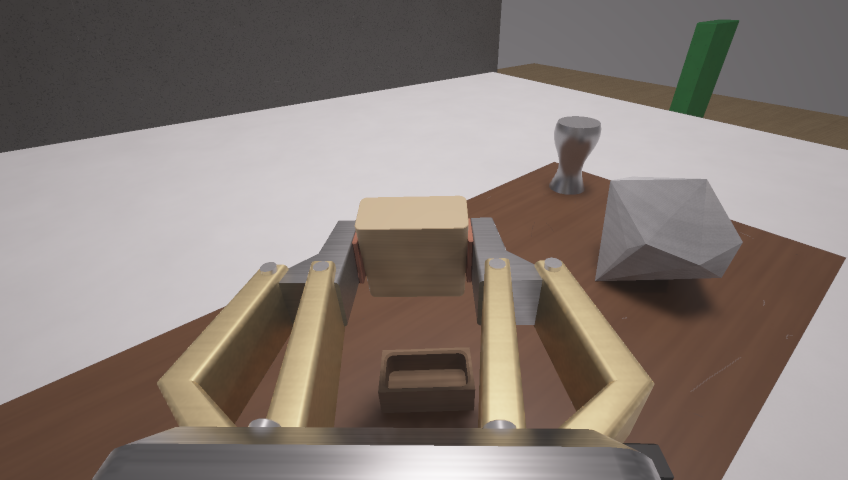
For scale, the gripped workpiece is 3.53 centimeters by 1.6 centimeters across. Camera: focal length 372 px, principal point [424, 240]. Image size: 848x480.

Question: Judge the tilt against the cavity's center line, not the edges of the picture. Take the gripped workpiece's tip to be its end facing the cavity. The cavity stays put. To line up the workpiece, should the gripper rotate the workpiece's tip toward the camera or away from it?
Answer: Rotate the tip 11° toward the camera.

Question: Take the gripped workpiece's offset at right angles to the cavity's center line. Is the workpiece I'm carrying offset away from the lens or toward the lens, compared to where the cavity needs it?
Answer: It's offset away from the lens.

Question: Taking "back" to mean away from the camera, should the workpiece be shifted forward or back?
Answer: forward

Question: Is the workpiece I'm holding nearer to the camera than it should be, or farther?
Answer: It's farther than it should be.

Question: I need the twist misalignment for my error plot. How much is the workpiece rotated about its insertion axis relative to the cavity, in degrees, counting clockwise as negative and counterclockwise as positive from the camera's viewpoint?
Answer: -2°

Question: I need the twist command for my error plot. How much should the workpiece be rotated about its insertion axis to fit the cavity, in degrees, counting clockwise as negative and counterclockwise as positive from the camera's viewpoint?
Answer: 2°

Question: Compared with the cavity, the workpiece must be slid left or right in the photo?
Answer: Right
